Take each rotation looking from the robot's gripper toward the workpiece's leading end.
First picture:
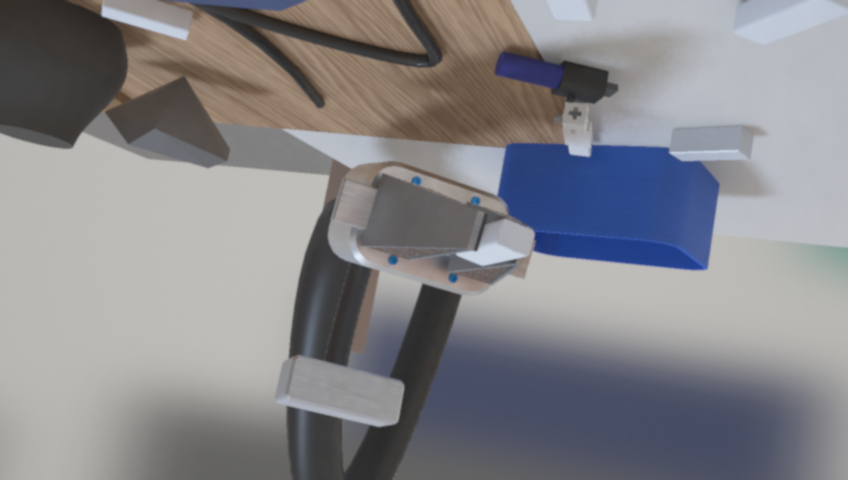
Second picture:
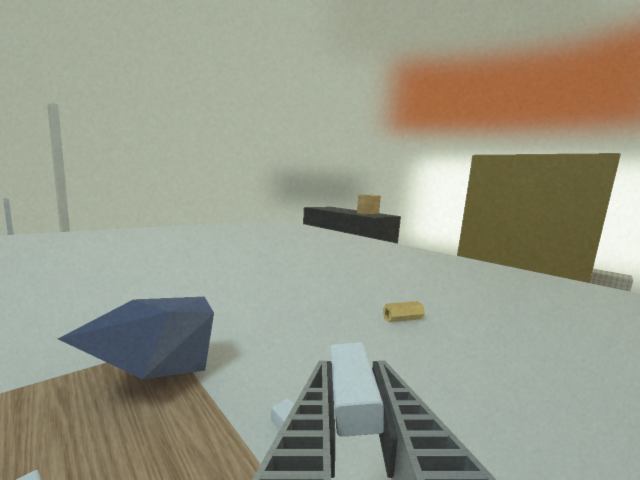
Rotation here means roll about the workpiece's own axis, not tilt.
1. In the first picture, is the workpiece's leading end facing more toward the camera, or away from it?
Toward
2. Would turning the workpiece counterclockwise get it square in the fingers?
No
